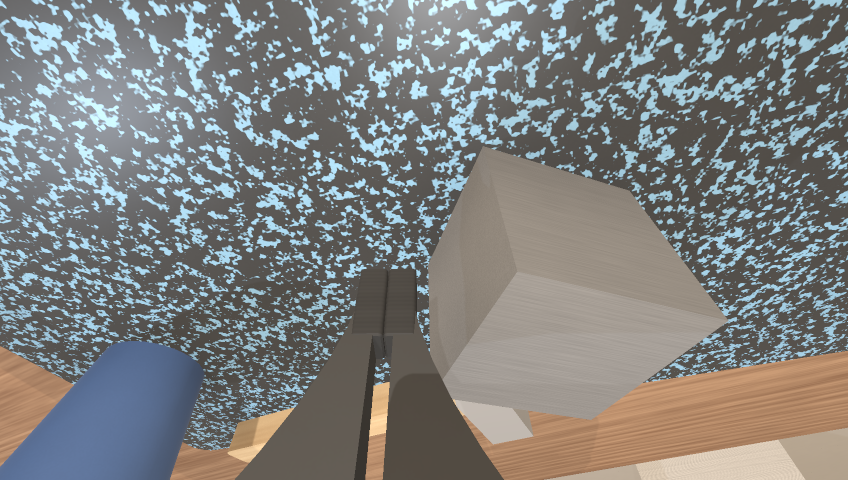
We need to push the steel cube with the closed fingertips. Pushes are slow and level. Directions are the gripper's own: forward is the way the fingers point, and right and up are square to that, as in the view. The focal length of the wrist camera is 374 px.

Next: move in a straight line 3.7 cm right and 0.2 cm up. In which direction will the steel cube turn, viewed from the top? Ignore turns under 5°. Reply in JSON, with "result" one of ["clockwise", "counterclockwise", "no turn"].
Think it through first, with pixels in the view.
The push goes from (389, 281) to (513, 276).
In the view, it goes mostly right.
The center of mass is at (537, 285). Projected to the push's height, it's at (544, 304).
The push's line passes above the center of mass.
Pushing right, above the center of mass, turns it clockwise.
Answer: {"result": "clockwise"}
